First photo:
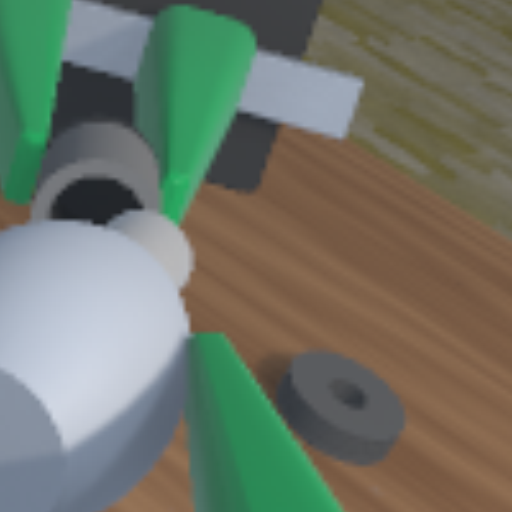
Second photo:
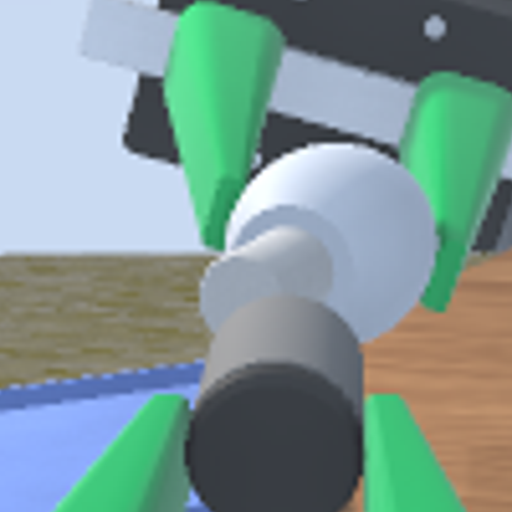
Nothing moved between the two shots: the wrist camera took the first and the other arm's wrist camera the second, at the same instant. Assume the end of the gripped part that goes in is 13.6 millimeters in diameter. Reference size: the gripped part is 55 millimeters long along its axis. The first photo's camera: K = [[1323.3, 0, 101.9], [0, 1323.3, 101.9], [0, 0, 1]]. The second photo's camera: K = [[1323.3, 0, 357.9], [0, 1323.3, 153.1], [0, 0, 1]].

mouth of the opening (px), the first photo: (96, 222)
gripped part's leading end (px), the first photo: (147, 253)
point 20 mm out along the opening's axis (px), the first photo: (94, 274)
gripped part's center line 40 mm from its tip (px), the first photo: (33, 382)
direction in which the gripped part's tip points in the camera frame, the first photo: [0.35, -0.26, 0.90]
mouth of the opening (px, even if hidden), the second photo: (285, 368)
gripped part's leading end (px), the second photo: (241, 302)
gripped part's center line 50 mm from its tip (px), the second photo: (359, 228)
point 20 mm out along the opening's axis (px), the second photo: (293, 308)
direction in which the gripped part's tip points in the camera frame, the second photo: [-0.33, 0.15, -0.93]
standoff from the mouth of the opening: 15 mm
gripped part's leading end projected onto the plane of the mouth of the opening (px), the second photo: (231, 346)
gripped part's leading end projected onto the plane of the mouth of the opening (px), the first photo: (145, 216)
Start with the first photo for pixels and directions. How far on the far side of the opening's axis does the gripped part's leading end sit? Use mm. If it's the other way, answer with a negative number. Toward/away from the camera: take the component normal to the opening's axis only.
-1
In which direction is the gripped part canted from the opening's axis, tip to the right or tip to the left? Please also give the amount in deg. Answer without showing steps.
right, 20°
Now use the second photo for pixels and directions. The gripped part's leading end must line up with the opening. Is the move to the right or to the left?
right
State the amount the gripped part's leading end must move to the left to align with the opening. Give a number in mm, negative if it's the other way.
-7
